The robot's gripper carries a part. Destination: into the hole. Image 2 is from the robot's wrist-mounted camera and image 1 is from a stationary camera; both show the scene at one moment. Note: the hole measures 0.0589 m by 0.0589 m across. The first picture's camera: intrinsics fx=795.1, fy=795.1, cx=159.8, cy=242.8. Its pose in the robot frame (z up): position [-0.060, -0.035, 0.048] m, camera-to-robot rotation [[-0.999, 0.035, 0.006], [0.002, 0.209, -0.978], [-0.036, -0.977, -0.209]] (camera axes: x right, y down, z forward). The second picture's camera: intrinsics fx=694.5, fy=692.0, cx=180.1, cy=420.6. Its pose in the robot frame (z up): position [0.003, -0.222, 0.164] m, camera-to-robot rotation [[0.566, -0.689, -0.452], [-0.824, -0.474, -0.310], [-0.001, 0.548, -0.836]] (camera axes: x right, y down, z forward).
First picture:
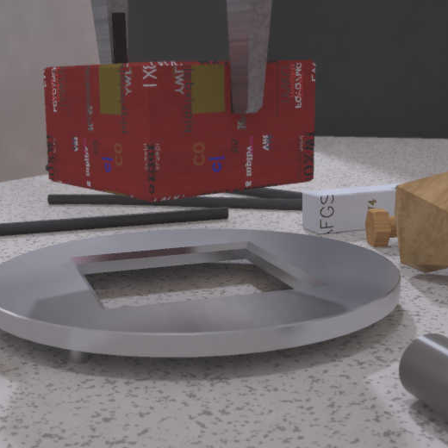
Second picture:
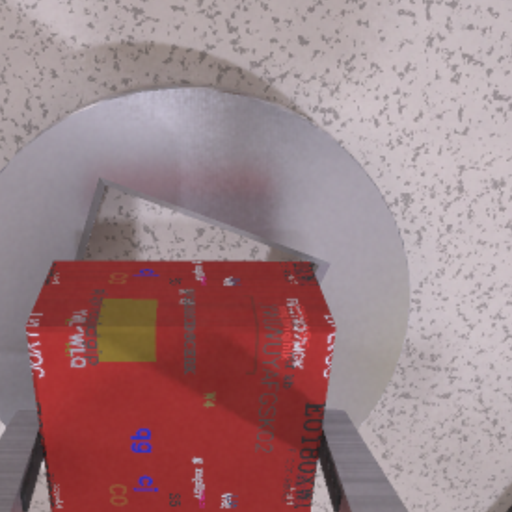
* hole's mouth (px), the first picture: [187, 270]
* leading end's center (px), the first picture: [177, 181]
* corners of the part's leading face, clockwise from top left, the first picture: [52, 181], [195, 166], [309, 181], [152, 201]
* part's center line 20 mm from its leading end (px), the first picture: [175, 113]
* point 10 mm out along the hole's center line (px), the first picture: [186, 237]
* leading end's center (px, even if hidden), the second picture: [181, 370]
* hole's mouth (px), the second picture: [176, 327]
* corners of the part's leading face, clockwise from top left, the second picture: [58, 263], [304, 263], [284, 459], [78, 458]
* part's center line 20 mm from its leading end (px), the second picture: [181, 415]
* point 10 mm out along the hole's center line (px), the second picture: [175, 344]
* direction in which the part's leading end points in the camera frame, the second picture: [0.00, -0.56, 0.83]
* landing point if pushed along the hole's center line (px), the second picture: [181, 322]
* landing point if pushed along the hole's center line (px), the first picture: [180, 270]

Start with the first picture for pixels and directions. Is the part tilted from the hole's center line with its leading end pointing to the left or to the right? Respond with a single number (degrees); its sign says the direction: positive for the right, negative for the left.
-1

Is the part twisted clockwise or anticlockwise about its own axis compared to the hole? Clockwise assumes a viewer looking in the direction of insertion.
anticlockwise

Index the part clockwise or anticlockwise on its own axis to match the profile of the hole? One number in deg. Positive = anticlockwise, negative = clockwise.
-20

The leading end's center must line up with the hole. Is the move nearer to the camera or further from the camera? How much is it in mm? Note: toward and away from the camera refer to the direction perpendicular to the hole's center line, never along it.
0.3 mm nearer

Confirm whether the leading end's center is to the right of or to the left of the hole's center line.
left

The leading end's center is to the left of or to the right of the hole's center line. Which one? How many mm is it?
2.1 mm left

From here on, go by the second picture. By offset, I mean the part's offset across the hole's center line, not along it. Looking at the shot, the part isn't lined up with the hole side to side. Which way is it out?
Right

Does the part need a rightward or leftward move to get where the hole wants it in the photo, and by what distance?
Leftward, 1.4 mm
